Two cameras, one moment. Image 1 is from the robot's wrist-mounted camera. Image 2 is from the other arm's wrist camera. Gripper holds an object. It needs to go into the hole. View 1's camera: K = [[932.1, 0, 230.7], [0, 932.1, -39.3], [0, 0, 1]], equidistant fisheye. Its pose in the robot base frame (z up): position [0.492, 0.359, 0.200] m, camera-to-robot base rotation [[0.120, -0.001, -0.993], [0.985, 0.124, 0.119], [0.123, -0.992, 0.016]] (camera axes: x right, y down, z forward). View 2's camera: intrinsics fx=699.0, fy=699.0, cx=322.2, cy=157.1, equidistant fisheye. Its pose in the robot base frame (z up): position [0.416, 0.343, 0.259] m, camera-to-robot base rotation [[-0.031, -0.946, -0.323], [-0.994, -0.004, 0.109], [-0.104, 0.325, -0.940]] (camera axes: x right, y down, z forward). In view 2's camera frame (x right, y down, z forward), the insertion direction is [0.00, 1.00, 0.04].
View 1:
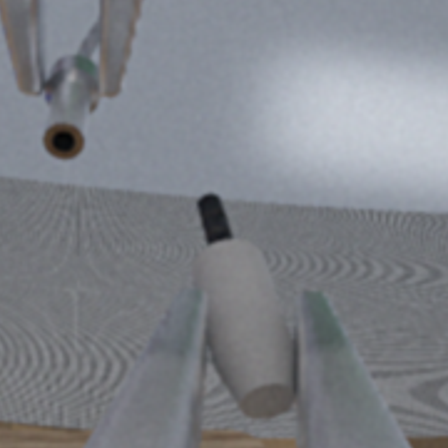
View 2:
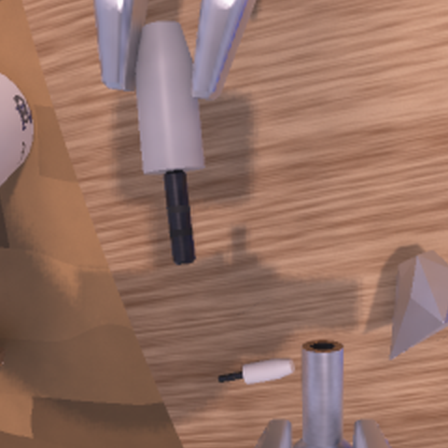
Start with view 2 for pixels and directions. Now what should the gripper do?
Tilt the object's tail end 6° right and 7° closer to the camera, pivoting on its tip. Shift the object 20.2 mm right and 4.8 mm closer to the camera. Then guide it straight in.
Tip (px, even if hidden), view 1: (208, 200)
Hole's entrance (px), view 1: (63, 141)
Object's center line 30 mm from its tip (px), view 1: (255, 360)
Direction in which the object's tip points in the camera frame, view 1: [-0.19, -0.39, 0.90]
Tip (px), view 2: (184, 263)
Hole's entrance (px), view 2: (322, 346)
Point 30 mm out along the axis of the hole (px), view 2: (322, 141)
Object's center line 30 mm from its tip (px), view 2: (164, 66)
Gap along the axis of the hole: 11.7 mm
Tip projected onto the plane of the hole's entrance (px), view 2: (187, 338)
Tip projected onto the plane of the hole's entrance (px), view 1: (204, 159)
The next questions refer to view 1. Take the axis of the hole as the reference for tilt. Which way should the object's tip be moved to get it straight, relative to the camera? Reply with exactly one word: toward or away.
away
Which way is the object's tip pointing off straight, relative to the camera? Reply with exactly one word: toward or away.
toward
